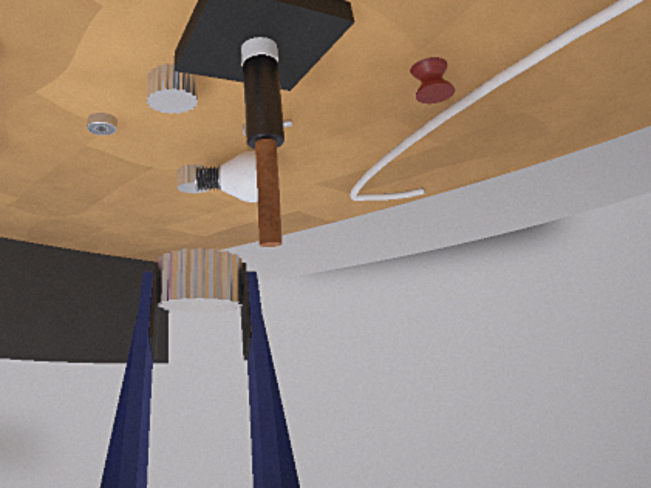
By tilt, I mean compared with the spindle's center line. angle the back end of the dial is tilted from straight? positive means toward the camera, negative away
+6.0°

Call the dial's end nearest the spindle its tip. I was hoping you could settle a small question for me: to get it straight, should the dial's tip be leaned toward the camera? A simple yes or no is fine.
Yes

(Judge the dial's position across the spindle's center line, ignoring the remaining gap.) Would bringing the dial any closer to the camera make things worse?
Yes

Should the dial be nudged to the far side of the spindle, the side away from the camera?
Yes

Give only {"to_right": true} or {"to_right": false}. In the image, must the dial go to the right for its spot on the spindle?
{"to_right": true}

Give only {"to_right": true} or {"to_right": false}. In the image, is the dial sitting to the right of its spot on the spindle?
{"to_right": false}

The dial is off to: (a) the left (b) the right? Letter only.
a
